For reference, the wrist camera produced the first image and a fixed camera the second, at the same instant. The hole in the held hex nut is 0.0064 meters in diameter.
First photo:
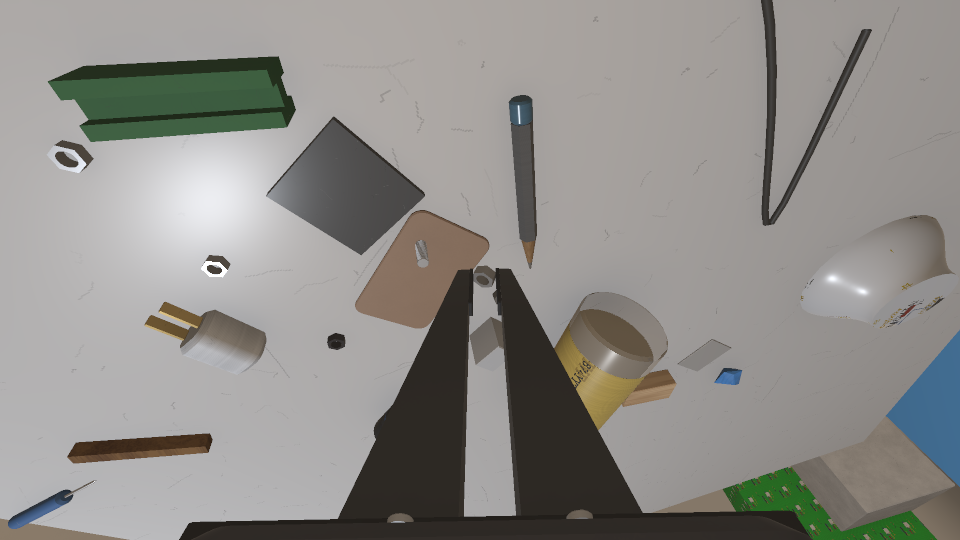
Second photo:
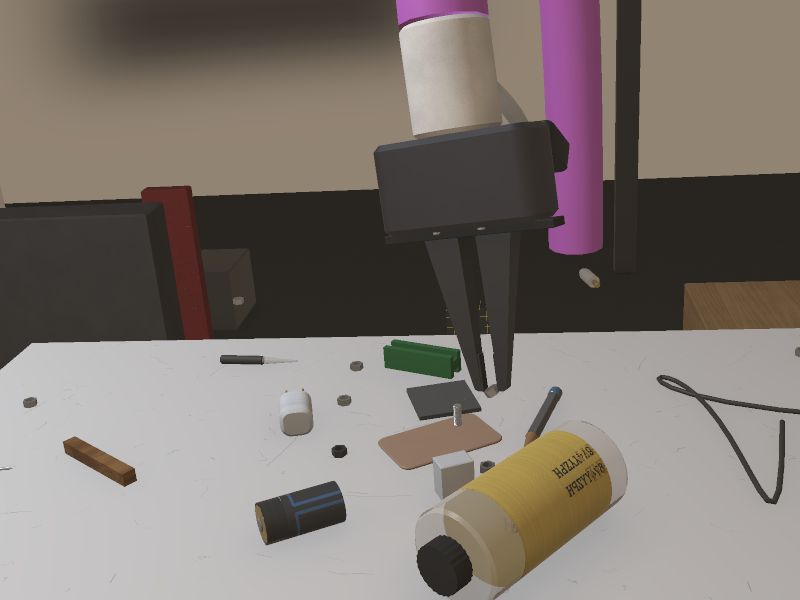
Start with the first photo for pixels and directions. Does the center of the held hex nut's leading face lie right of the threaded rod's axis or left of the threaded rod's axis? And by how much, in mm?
Right, 29.2 mm

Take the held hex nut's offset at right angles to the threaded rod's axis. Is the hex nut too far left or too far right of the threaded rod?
right

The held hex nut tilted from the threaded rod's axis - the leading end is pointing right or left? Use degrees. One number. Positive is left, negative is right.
-32

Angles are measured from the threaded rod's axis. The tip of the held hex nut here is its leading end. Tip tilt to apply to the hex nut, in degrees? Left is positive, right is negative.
+32°
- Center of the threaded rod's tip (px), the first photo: (423, 263)
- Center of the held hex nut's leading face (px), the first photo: (486, 272)
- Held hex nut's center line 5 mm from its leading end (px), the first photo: (482, 280)
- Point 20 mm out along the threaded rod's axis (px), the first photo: (426, 291)
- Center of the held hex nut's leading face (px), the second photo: (494, 394)
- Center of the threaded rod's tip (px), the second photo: (457, 405)
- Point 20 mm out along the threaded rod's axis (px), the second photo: (455, 380)
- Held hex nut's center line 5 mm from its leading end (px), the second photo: (490, 388)
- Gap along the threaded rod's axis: 13.9 mm
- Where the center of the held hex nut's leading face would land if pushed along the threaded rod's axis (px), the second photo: (494, 411)
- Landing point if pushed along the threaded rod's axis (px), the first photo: (481, 254)
